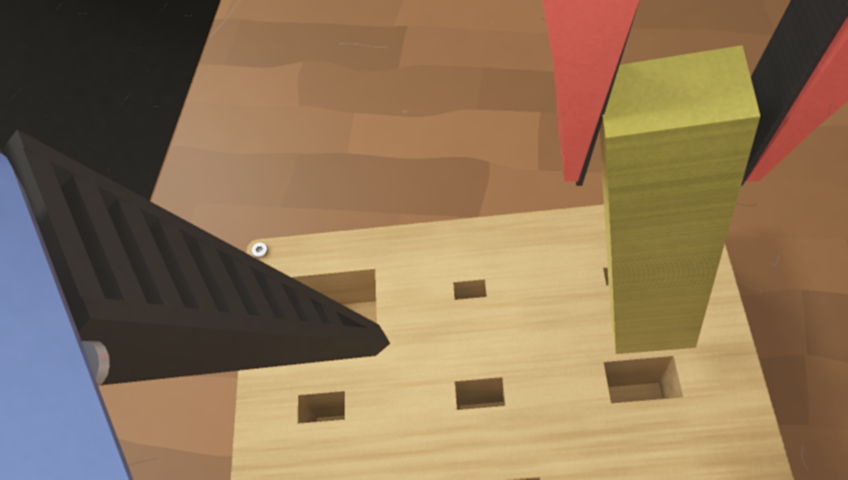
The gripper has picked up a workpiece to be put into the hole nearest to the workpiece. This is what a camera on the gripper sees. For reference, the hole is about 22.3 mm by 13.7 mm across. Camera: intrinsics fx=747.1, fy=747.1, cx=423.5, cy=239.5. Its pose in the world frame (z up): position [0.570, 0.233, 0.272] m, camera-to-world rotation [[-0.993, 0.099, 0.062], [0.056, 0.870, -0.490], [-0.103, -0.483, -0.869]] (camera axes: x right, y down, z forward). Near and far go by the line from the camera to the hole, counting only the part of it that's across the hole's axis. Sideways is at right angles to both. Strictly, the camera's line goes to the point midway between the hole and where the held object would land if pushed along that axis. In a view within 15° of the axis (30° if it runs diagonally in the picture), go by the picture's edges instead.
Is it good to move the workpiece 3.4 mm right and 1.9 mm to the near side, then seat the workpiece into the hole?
No. Swing the workpiece's back end 5° right and 7° to the far side, pivoting on its lower end. Twist it 3° counterclockwise, as seen from its back end. Then make that move, and guide it straight in.
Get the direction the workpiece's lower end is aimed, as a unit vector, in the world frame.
[-0.14, -0.05, -0.99]
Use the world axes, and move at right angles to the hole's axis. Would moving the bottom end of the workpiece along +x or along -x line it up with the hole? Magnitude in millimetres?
1.8 mm -x
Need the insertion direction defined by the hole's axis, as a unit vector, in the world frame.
[0.00, 0.00, -1.00]
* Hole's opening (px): (642, 379)
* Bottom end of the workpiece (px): (652, 329)
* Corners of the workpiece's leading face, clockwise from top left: (610, 311), (688, 304), (696, 347), (615, 354)
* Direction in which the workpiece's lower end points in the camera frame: [0.24, 0.42, 0.88]
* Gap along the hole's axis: 34.0 mm
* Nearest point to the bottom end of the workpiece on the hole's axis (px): (661, 340)
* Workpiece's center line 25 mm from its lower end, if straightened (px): (668, 291)
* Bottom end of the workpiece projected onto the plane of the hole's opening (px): (634, 369)
